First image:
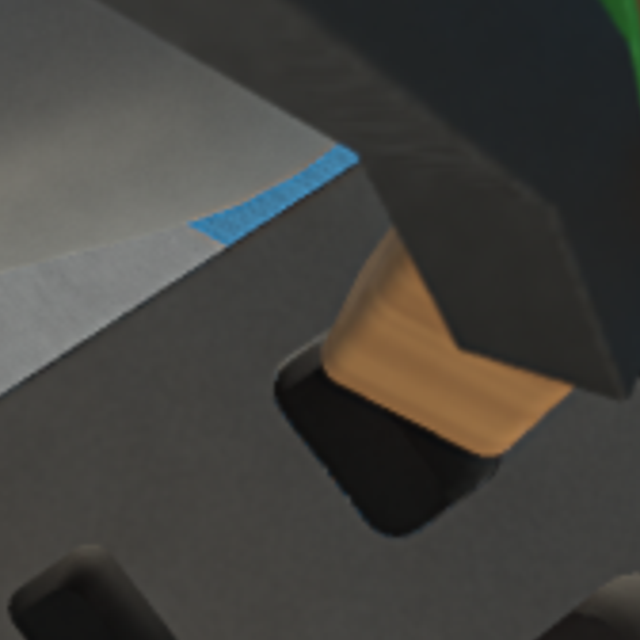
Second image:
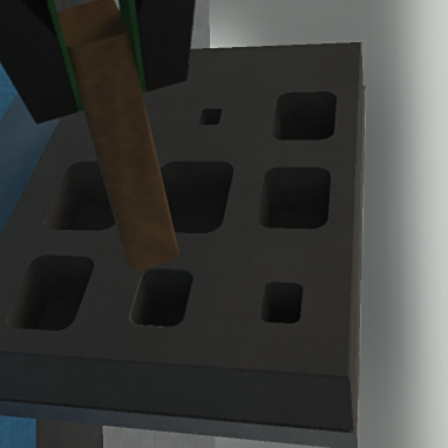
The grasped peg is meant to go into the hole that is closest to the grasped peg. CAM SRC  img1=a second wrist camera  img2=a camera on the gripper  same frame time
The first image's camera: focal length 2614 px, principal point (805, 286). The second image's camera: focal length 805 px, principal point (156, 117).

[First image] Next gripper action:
Turn the grasped peg 27° clockwise, as seen from its back end. Then push it straight in.
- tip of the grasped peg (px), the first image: (438, 352)
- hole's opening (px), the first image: (387, 420)
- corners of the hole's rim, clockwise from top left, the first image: (260, 380), (384, 294), (511, 459), (390, 549)
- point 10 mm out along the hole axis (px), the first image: (418, 385)
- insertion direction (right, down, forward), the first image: [-0.37, 0.30, 0.88]
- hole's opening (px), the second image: (161, 296)
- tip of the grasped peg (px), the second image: (147, 241)
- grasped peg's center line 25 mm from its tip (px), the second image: (124, 152)
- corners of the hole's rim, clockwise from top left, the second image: (144, 268), (194, 270), (180, 326), (127, 323)
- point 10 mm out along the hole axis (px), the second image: (153, 266)
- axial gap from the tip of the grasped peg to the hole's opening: 18.1 mm
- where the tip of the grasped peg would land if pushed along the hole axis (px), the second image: (162, 297)
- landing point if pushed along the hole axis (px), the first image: (381, 417)
